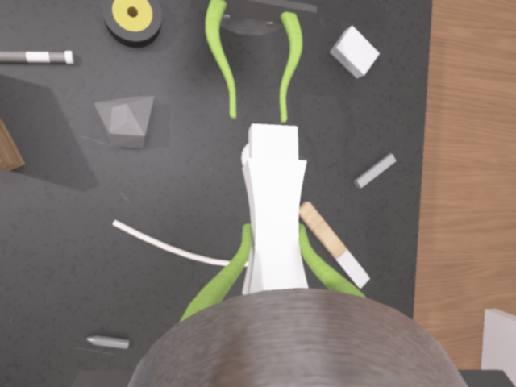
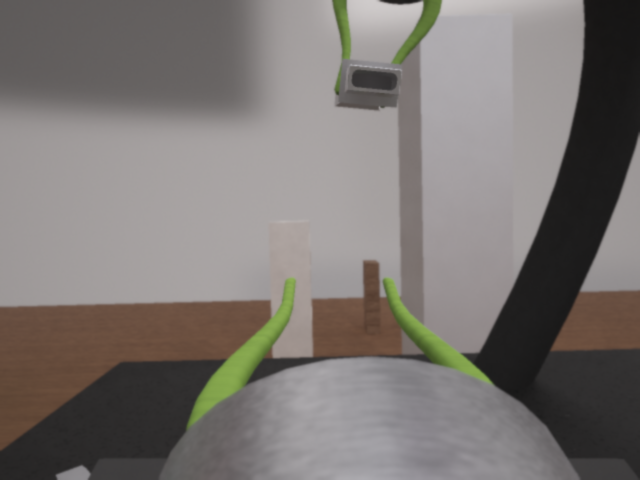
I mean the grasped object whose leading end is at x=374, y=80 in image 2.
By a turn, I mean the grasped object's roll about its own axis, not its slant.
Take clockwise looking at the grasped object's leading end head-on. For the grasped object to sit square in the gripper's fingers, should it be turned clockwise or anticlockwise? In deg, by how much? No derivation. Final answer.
10° clockwise
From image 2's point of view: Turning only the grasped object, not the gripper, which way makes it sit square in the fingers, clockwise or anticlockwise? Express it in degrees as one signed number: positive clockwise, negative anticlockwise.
10
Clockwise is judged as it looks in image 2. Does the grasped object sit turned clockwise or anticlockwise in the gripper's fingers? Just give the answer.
Anticlockwise
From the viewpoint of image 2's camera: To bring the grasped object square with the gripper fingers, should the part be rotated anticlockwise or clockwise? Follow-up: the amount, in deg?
10° clockwise
